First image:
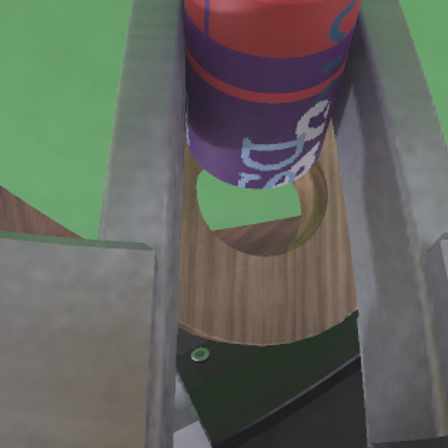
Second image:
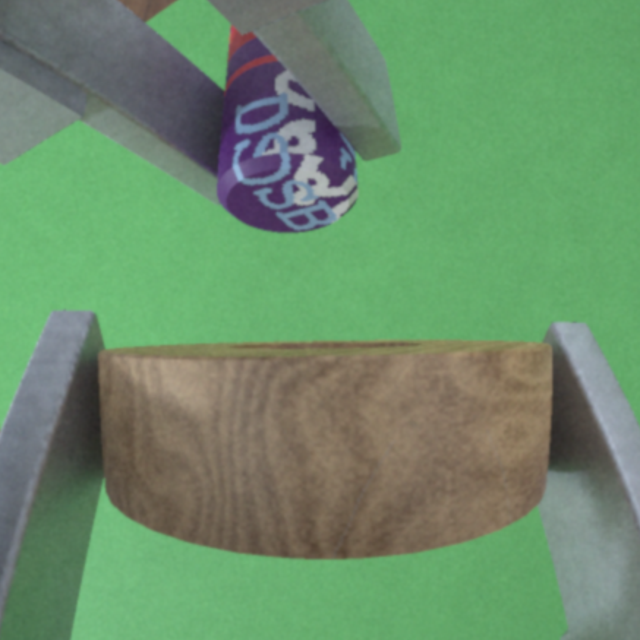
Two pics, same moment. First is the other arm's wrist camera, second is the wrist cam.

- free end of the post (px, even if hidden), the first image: x=254, y=137
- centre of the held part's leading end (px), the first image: x=264, y=189
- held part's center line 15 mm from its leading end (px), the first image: x=246, y=208
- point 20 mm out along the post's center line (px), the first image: x=244, y=206
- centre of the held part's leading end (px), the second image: x=325, y=345
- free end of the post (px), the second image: x=287, y=203
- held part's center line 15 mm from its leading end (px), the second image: x=325, y=459
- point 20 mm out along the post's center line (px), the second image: x=286, y=340
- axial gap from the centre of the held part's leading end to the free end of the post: 20.1 mm
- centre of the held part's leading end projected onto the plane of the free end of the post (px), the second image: x=322, y=209
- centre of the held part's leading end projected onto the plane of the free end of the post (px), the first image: x=277, y=118

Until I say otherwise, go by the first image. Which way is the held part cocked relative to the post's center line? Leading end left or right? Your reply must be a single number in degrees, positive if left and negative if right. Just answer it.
-11

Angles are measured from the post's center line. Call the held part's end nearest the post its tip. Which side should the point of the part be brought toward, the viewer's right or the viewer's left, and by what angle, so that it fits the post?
The viewer's left, 11°

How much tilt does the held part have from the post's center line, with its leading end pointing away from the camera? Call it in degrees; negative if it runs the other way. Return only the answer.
-16

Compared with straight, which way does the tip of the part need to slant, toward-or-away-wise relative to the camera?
Away from the camera

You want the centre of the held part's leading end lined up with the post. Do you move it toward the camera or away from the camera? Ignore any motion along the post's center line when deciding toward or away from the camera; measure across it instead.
toward
